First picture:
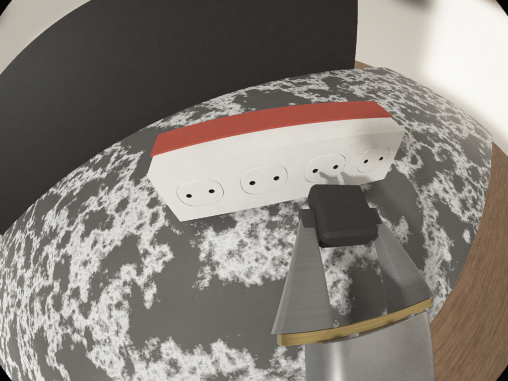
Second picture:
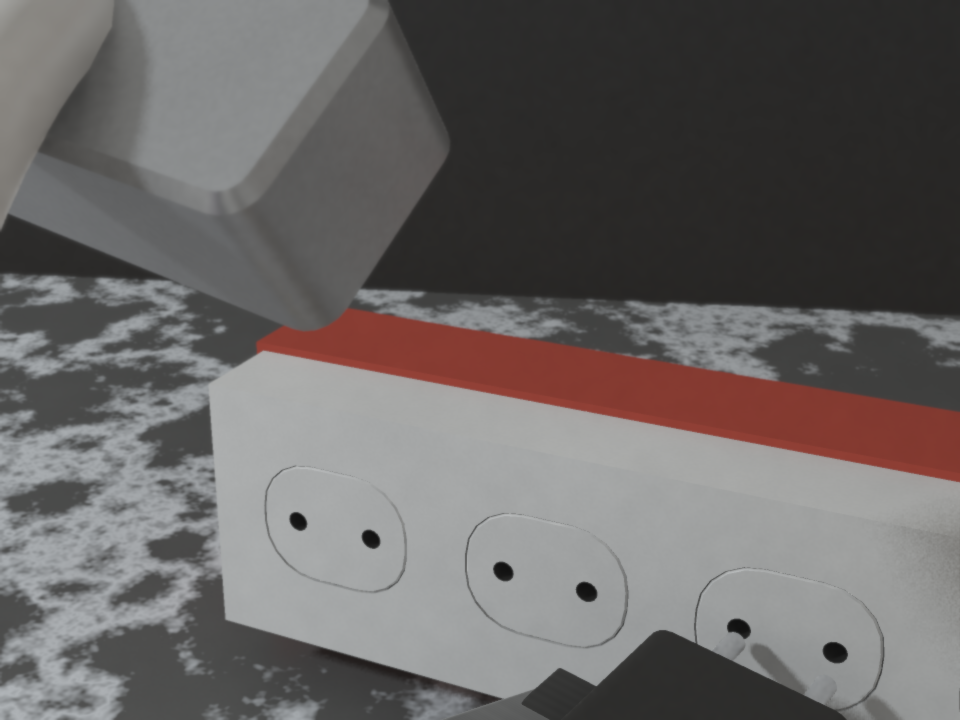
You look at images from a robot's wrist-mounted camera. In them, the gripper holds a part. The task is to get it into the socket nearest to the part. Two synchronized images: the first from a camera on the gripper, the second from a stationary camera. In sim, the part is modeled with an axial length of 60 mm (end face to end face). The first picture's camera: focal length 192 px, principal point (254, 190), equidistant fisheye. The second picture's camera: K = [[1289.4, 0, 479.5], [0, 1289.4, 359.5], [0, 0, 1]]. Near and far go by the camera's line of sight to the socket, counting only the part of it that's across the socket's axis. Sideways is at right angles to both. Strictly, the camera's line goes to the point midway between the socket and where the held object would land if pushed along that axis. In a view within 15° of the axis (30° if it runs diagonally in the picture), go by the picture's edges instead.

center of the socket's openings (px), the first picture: (325, 168)
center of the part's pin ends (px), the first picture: (328, 174)
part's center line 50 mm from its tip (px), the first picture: (345, 227)
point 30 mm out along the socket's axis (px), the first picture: (341, 197)
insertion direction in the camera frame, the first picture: [-0.16, -0.75, 0.64]
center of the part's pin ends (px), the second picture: (780, 662)
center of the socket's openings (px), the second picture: (786, 640)
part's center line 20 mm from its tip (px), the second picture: (740, 710)
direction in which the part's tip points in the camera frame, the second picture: [0.55, -0.25, 0.79]
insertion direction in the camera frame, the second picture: [0.41, -0.34, 0.85]
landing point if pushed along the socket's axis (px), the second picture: (786, 648)
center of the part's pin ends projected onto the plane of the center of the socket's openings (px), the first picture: (325, 170)
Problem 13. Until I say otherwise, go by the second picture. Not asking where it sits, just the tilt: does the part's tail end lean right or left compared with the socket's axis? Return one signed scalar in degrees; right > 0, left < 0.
-10
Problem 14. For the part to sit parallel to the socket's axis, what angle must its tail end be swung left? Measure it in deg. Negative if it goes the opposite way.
-10
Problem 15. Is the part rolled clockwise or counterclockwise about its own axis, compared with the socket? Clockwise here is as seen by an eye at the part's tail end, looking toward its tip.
clockwise
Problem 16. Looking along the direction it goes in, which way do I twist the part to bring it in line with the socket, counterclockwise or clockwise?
Twist it 7° counterclockwise.
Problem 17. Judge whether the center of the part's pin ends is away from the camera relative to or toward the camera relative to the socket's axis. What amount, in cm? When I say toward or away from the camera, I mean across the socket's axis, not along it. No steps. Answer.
away, 0.2 cm
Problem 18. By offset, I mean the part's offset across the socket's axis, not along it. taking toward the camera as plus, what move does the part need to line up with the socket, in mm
+2 mm
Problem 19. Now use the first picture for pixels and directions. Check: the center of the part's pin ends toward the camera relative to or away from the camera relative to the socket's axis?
away
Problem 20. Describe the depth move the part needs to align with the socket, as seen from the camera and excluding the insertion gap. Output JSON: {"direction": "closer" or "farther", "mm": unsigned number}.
{"direction": "closer", "mm": 2}
